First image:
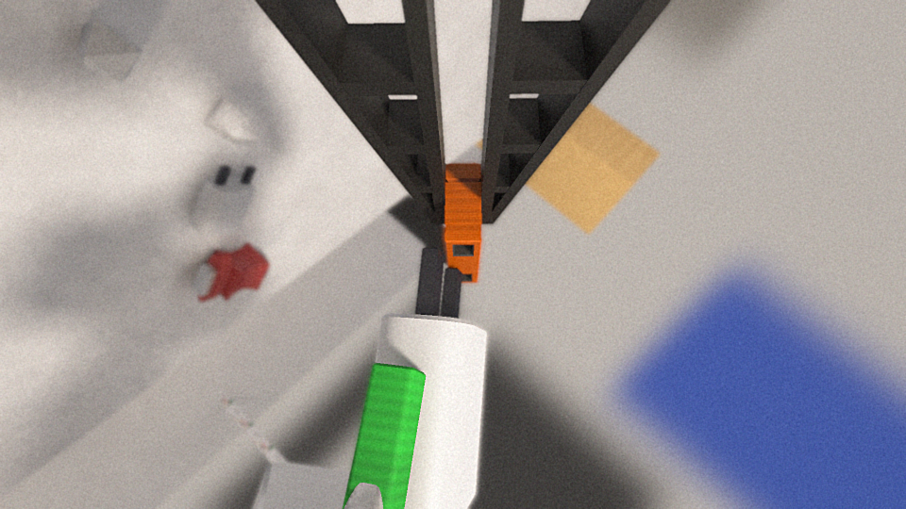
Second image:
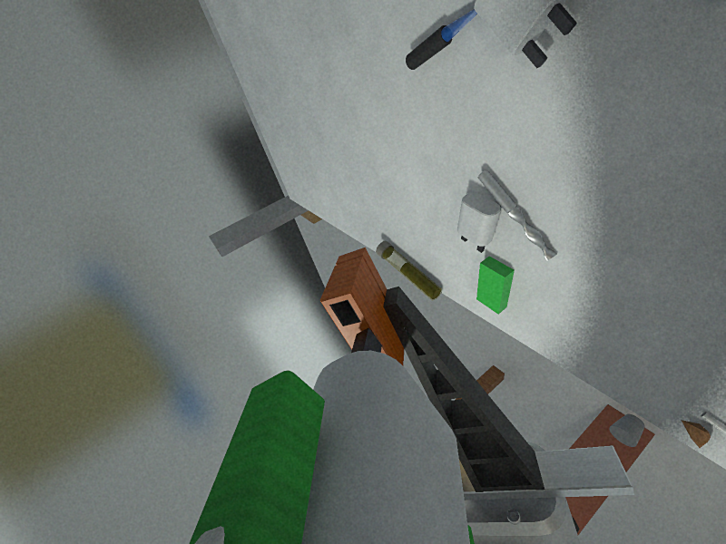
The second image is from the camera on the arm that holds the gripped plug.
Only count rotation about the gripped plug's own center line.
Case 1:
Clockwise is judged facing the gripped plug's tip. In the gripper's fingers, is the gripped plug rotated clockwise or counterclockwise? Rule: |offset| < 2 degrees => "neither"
neither

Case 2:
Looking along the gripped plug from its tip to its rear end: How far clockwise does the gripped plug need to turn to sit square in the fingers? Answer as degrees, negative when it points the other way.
0
